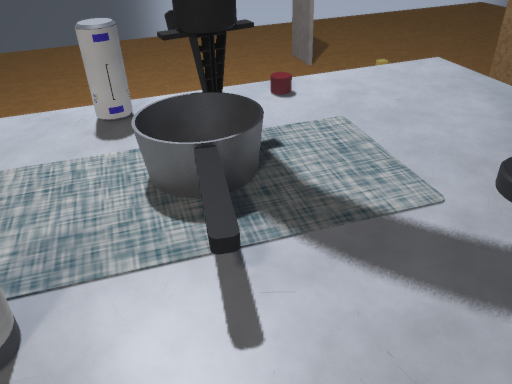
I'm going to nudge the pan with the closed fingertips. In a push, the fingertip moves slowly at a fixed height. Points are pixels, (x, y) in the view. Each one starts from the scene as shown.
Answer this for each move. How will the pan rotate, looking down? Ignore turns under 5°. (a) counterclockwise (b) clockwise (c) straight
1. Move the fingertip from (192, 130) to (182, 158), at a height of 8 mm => a
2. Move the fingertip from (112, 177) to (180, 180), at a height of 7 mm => a
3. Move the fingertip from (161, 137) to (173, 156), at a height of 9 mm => a
